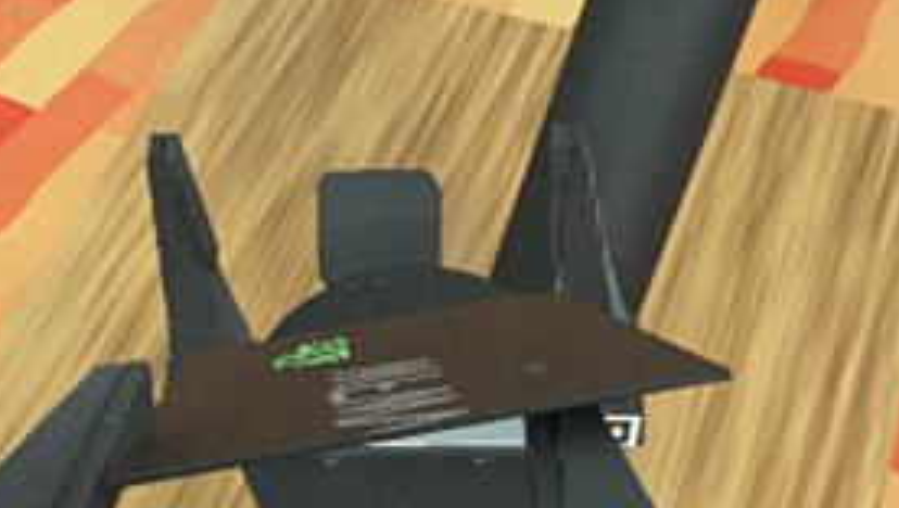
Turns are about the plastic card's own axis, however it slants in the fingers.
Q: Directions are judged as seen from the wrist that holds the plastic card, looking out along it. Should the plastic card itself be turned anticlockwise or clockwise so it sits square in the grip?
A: clockwise
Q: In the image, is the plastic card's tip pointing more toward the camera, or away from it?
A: away
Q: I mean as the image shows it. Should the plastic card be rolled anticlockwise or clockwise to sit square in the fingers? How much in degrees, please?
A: 10 degrees clockwise
